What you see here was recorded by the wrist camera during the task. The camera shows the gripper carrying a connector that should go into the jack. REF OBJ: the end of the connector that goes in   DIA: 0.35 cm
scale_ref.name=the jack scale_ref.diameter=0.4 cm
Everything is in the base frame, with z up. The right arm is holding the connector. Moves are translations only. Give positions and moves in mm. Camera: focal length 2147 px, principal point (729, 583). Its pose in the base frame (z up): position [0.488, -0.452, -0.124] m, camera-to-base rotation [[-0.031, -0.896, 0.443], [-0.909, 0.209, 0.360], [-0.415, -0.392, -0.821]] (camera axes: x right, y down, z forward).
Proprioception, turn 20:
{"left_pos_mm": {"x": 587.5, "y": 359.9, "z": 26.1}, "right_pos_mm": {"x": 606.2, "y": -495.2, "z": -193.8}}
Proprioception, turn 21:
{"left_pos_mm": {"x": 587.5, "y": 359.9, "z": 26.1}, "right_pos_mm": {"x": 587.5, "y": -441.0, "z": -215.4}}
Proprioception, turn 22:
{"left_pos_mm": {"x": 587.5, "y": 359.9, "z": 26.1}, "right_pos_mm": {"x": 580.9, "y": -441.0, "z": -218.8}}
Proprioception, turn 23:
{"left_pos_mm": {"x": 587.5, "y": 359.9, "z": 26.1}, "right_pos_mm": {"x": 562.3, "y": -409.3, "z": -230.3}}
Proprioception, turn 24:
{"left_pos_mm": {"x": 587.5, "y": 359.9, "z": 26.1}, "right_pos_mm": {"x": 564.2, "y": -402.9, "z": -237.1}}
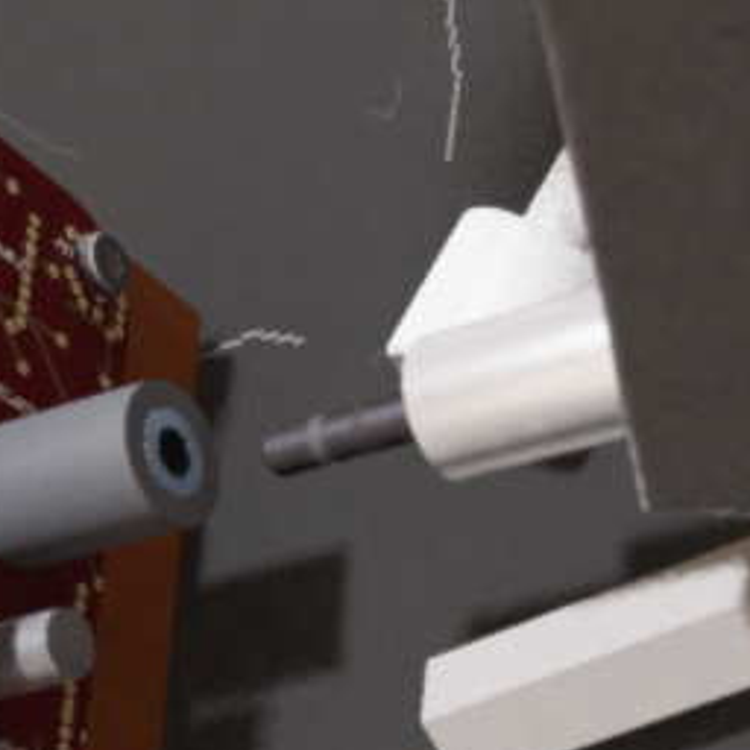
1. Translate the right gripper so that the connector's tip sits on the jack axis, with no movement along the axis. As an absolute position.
{"x": 569.0, "y": -402.9, "z": -240.2}
